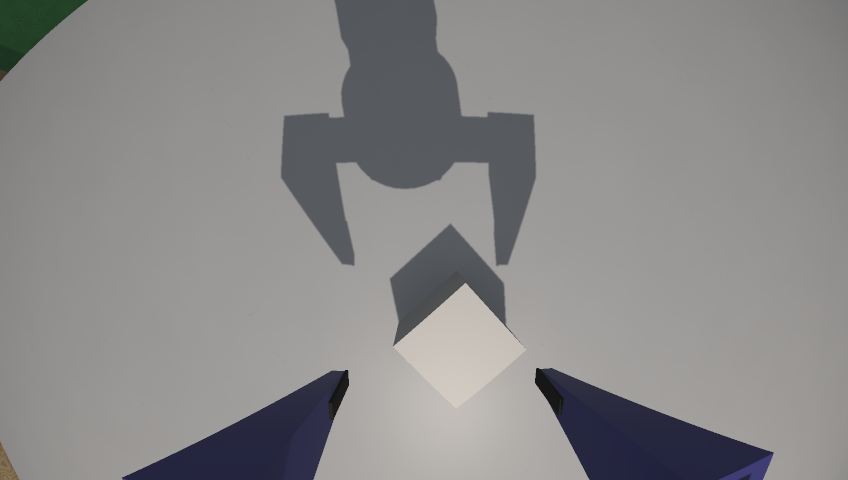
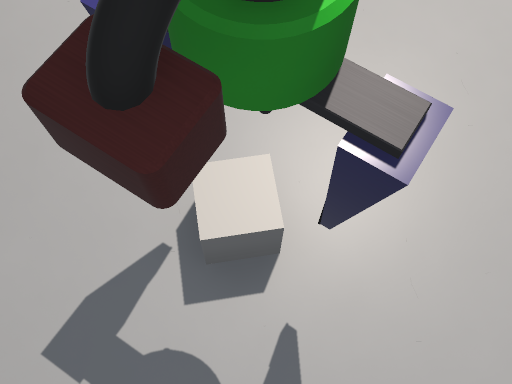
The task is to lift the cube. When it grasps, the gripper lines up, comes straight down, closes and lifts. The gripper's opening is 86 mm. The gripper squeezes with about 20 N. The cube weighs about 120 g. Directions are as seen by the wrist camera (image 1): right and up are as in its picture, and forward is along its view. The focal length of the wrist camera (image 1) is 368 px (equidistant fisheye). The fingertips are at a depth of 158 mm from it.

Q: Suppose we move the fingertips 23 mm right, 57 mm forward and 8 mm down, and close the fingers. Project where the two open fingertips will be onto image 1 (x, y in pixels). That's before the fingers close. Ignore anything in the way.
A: (405, 357) and (543, 353)

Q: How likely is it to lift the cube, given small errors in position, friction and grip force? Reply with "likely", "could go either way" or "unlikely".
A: unlikely
